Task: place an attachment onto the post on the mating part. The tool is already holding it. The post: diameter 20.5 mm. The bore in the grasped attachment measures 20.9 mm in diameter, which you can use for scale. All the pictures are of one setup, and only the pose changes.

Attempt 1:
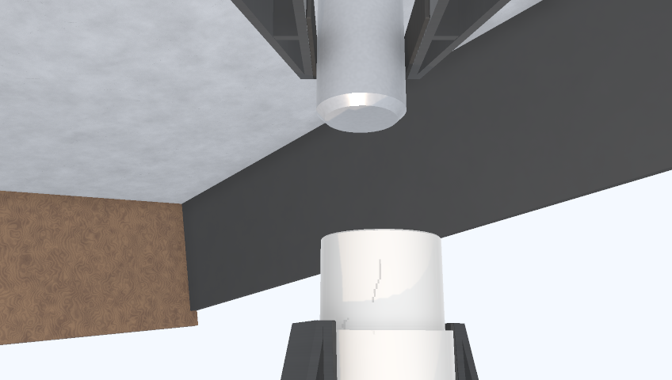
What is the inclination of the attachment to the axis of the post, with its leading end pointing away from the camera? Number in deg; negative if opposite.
0
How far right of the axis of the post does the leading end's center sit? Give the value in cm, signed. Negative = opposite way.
0.39
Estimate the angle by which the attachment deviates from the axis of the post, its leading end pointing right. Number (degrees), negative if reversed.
0
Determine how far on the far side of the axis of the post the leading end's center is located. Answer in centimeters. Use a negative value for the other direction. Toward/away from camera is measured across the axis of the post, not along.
-0.41
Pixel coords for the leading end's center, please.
[380, 239]
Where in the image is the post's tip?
[361, 119]
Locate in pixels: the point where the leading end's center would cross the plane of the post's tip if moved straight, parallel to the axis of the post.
[378, 112]
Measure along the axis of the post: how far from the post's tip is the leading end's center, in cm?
2.80 cm

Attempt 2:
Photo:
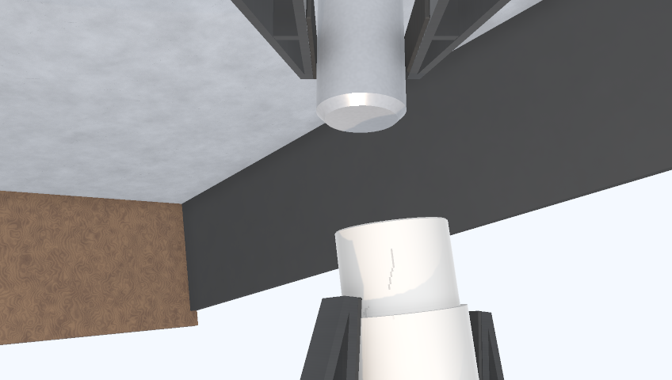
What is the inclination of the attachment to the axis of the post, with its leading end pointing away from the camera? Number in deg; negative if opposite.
-4
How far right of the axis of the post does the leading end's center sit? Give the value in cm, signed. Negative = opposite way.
0.62
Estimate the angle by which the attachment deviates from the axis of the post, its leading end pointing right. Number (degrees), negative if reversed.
-6
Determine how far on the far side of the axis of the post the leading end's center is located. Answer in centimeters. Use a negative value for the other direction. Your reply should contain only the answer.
0.21
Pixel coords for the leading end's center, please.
[390, 226]
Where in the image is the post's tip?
[361, 119]
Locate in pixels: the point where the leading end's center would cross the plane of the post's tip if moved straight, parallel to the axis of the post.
[388, 122]
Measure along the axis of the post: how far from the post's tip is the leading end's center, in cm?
2.42 cm

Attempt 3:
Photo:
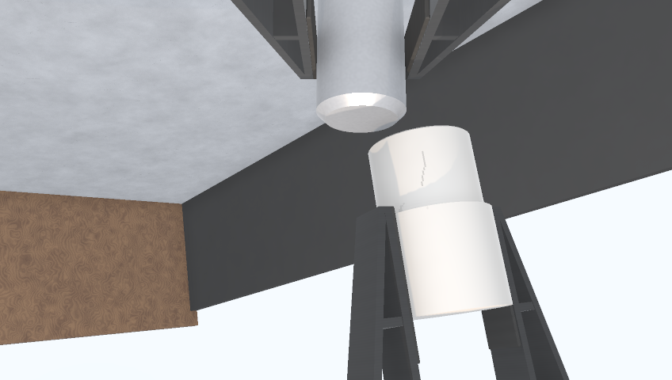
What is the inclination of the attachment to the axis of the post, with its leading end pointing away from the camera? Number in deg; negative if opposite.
1
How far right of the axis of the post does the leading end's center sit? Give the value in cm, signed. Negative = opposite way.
1.32
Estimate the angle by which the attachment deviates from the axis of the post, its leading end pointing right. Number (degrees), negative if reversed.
-8
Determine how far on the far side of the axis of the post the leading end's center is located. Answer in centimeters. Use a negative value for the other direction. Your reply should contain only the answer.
1.09
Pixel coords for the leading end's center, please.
[418, 145]
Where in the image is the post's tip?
[361, 119]
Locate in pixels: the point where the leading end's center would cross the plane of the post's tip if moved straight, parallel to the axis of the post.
[417, 134]
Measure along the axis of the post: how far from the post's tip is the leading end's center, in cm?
0.27 cm

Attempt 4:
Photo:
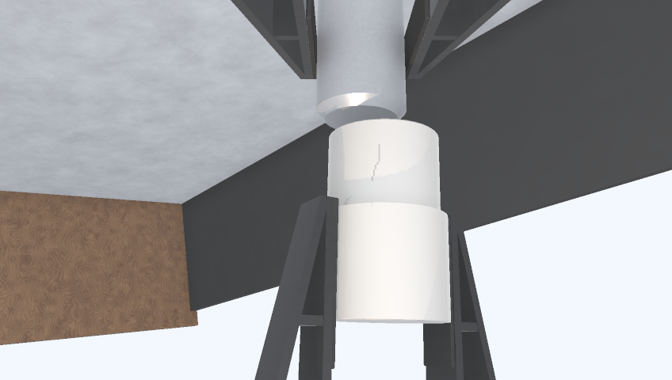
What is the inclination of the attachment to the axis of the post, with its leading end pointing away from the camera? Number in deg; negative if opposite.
1
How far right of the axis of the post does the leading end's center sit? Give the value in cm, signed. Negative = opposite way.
0.49
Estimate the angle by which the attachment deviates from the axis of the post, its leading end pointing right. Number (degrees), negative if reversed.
1
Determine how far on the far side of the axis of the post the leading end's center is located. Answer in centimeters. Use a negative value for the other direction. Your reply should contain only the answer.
0.12
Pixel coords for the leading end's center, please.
[383, 138]
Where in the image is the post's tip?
[361, 119]
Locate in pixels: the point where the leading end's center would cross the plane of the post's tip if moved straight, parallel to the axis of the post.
[382, 121]
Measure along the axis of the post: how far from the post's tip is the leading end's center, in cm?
0.42 cm
